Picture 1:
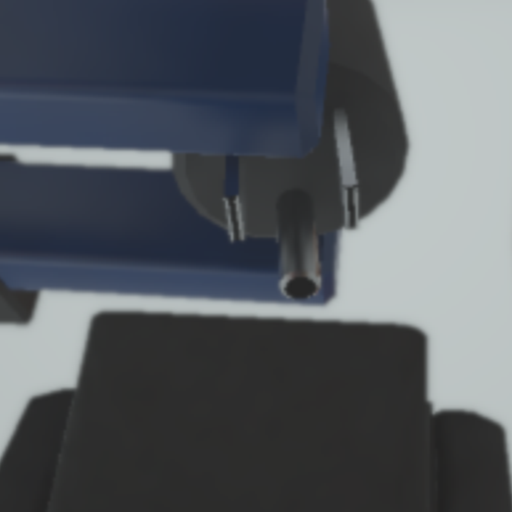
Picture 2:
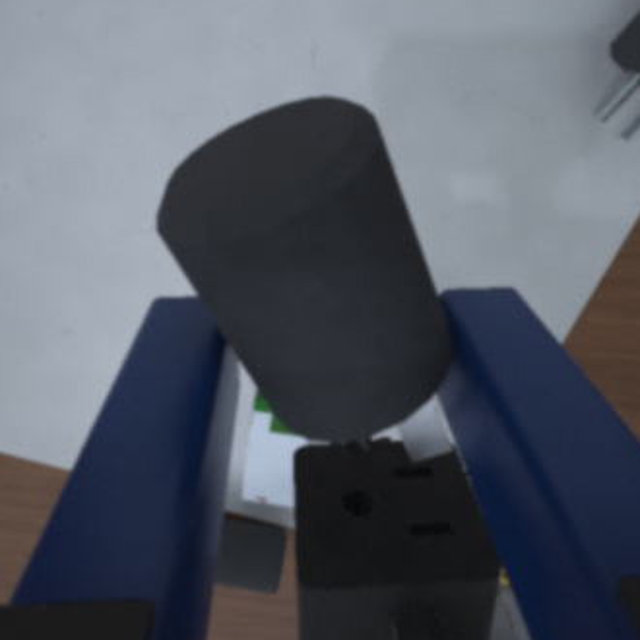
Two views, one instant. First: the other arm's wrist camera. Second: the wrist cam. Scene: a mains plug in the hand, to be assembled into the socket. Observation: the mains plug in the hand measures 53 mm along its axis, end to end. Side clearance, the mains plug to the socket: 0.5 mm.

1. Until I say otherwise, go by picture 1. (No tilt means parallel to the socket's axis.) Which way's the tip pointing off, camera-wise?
Toward the camera.
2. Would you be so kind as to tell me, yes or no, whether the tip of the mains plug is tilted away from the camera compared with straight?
No
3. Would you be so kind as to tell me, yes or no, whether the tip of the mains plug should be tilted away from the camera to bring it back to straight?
Yes
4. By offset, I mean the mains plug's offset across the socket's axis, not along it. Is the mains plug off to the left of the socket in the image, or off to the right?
It's off to the right.
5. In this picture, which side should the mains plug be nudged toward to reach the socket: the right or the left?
It should be nudged toward the left.
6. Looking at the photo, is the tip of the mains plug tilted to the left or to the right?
To the right.
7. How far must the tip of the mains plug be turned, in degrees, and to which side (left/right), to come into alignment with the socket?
6 degrees, left
